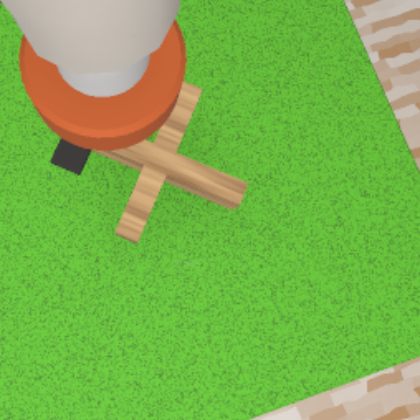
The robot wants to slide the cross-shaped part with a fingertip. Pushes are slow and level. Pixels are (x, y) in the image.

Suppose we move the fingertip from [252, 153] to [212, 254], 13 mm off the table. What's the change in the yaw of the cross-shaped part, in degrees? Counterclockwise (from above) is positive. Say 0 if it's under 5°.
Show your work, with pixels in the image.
In the image, it goes mostly down.
The center of mass is at [158, 162].
The push's line passes right of the center of mass.
Pushing down, right of the center of mass, turns it clockwise.
Answer: -42
